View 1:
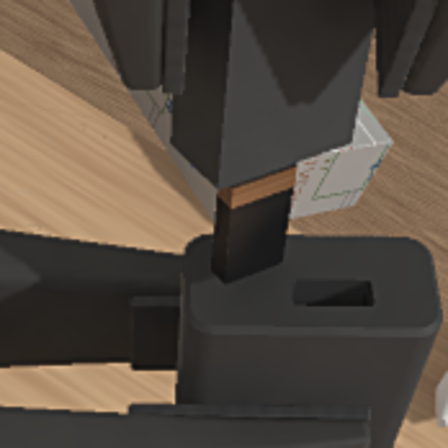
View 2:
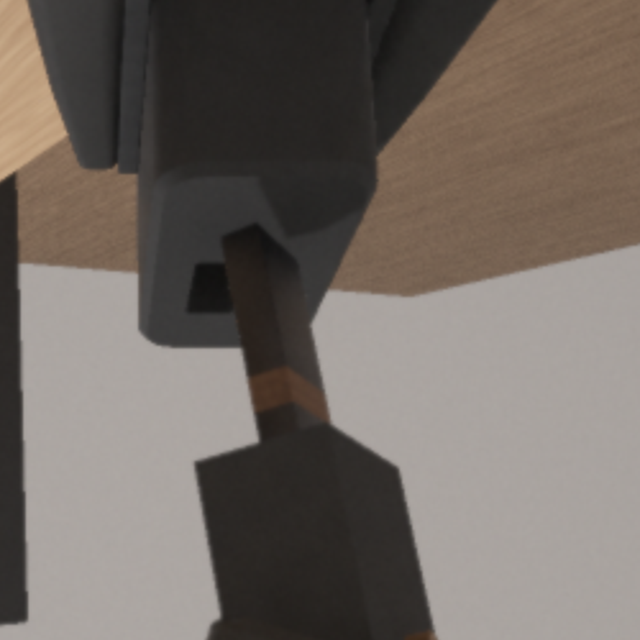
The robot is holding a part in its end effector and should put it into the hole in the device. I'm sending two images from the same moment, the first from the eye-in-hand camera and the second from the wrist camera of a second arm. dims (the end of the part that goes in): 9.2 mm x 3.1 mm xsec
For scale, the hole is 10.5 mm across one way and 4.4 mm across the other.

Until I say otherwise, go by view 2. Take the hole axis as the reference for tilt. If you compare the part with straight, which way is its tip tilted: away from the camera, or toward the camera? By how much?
Toward the camera, 2 degrees

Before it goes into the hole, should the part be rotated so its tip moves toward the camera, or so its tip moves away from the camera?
It should be rotated so its tip moves away from the camera.

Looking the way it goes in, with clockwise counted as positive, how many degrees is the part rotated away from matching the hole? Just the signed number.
-31

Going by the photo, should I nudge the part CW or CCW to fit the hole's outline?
Nudge it 31° CW.

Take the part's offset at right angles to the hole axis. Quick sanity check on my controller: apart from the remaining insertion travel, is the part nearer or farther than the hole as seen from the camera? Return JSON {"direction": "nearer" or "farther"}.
{"direction": "nearer"}

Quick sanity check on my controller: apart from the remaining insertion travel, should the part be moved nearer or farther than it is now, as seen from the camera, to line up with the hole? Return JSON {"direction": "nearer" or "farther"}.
{"direction": "farther"}

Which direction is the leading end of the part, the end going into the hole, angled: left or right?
left

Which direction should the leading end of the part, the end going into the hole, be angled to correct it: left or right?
right

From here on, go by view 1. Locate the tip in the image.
(246, 267)

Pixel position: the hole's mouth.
(332, 292)

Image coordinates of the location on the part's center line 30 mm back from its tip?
(272, 47)

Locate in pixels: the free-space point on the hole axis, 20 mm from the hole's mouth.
(361, 176)

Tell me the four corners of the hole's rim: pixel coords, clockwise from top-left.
(291, 279), (371, 280), (375, 306), (293, 305)

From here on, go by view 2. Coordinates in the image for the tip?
(260, 248)

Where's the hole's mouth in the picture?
(214, 289)

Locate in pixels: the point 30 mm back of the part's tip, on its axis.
(333, 616)

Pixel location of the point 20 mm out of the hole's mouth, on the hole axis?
(220, 502)

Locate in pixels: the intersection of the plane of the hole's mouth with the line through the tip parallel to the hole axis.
(259, 226)

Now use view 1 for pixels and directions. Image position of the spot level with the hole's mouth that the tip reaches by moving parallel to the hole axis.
(245, 277)

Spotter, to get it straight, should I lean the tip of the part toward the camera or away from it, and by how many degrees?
Away from the camera, 8°

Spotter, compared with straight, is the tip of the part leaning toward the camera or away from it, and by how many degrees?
Toward the camera, 8°

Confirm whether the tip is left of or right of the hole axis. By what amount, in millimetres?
left, 11 mm

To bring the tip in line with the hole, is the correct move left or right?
right
